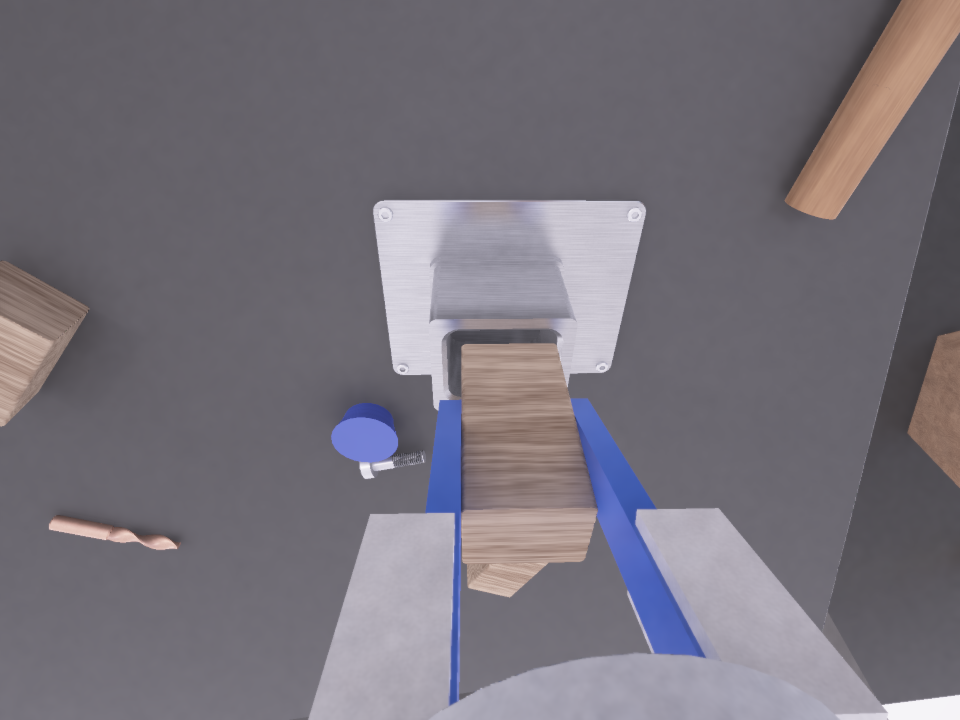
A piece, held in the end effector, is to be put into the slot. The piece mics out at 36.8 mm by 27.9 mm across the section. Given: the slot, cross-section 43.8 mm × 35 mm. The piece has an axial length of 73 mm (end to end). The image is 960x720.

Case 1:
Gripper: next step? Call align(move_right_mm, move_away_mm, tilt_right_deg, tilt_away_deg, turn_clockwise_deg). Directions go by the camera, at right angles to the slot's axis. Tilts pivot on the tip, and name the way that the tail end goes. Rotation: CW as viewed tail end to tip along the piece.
align(-2.4, 1.2, 0, 0, 0)
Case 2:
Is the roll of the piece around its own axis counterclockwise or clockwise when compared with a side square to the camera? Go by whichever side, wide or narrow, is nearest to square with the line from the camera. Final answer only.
Clockwise
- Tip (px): [507, 371]
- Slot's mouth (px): [501, 368]
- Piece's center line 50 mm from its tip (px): [519, 471]
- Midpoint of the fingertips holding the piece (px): [513, 417]
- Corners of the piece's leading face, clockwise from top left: [461, 343], [557, 342], [550, 396], [462, 397]
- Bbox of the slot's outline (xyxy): [446, 332, 559, 400]
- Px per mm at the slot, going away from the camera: 1.9
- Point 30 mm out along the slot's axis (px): [506, 421]
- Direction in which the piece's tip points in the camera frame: [-0.03, -0.62, 0.78]
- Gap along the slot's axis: 4.0 mm
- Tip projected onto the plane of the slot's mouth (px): [507, 365]
